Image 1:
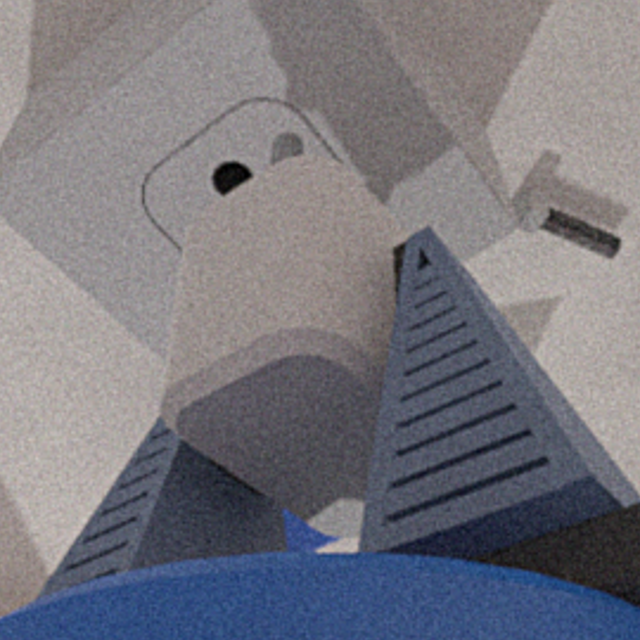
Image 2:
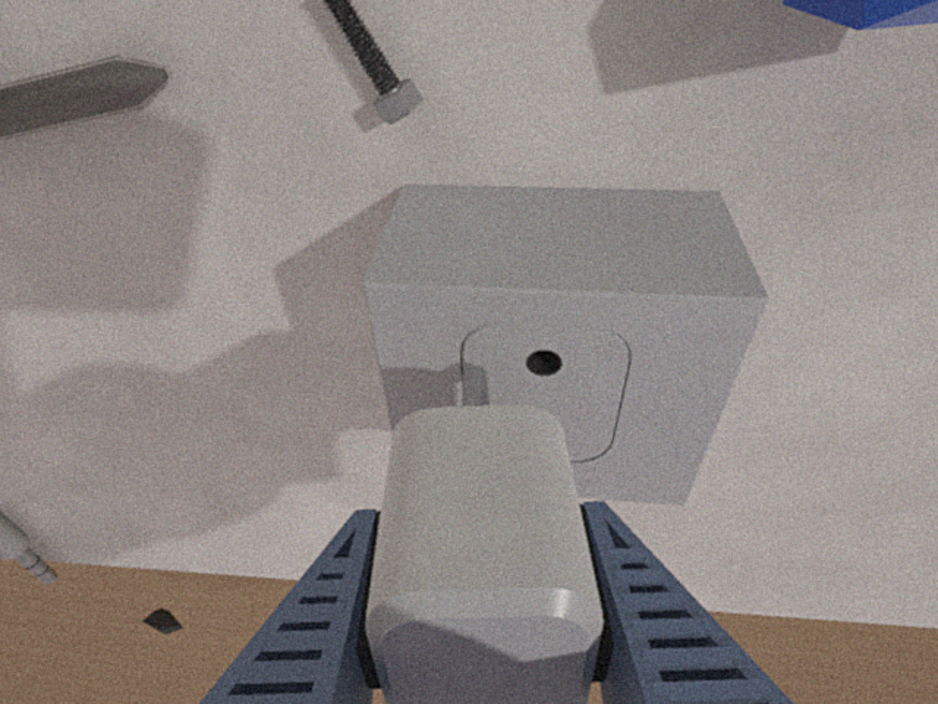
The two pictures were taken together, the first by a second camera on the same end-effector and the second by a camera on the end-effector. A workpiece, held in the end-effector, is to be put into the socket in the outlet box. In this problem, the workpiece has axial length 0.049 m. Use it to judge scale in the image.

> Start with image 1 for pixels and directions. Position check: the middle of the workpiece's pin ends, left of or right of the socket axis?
Right
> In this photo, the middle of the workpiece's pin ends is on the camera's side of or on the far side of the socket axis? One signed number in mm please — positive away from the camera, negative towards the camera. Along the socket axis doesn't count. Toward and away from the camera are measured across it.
-8.2
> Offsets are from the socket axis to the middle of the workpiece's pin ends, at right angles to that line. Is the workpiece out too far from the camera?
No
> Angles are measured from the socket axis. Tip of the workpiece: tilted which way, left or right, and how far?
1.6° to the right
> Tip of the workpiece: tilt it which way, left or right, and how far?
1.6° to the left
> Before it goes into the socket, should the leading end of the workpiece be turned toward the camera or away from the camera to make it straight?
away
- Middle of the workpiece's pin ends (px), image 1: [328, 185]
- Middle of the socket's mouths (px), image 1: [272, 223]
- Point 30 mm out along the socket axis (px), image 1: [268, 342]
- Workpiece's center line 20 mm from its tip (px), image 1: [328, 280]
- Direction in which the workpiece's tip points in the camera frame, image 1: [0.02, -0.77, 0.64]
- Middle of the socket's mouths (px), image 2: [540, 400]
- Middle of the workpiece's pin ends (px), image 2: [476, 413]
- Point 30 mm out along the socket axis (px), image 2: [537, 548]
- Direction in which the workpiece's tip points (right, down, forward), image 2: [-0.01, -0.58, 0.81]
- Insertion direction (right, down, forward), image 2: [0.11, -0.67, 0.73]
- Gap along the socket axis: 3.1 mm
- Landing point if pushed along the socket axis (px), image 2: [478, 401]
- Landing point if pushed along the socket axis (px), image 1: [328, 175]
